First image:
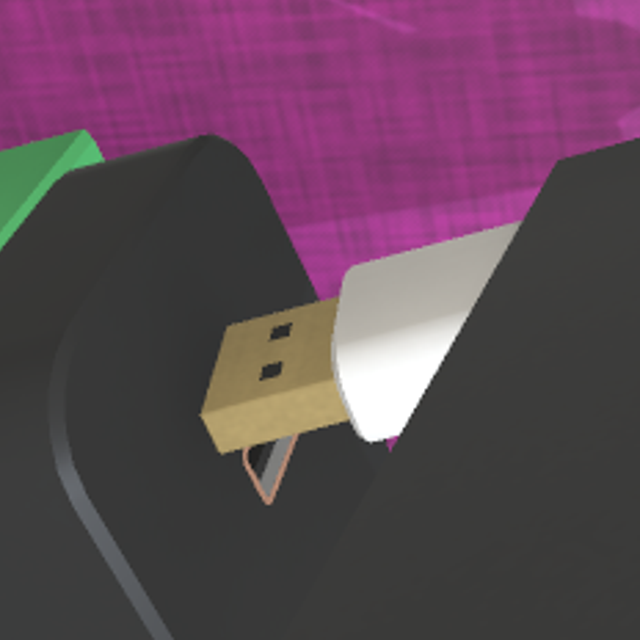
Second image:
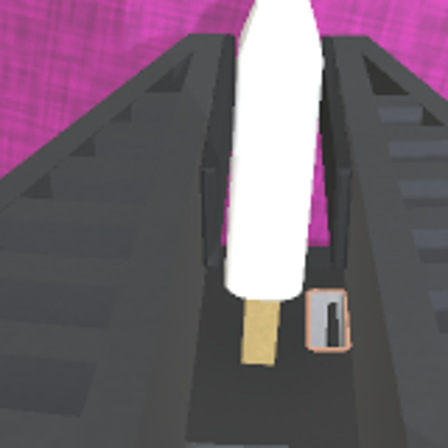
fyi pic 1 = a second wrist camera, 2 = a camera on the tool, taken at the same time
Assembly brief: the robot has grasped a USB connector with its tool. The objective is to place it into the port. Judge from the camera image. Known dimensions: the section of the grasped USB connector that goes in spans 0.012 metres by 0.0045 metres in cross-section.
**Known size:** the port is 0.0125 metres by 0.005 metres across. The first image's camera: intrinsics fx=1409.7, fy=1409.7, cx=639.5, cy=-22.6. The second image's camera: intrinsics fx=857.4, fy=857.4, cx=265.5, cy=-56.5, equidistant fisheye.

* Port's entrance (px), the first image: [276, 429]
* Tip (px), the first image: [222, 388]
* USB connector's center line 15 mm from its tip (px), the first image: [389, 343]
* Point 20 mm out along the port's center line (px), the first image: [477, 384]
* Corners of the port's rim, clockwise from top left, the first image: [284, 364], [304, 404], [267, 499], [245, 457]
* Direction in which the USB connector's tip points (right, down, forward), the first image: [-0.97, 0.26, 0.02]
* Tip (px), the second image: [258, 340]
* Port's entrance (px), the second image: [327, 318]
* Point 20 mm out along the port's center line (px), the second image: [334, 211]
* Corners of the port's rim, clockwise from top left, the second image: [310, 291], [343, 292], [346, 347], [310, 347]
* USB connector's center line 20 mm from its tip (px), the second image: [267, 219]
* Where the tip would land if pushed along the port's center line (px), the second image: [258, 345]
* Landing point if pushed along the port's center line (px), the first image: [211, 390]
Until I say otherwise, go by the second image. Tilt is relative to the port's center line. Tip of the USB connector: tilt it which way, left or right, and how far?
3° to the right
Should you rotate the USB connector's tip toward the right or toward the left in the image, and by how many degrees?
Toward the right, 3°
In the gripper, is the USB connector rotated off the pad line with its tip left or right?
Left
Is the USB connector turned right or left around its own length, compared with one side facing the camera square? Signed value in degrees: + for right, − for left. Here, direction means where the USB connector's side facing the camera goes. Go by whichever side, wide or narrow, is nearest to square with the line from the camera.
+1
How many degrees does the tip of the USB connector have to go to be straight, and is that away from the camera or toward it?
8°, away from the camera
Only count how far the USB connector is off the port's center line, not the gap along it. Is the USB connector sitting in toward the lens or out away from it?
in
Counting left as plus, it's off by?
10 mm
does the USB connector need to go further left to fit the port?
no
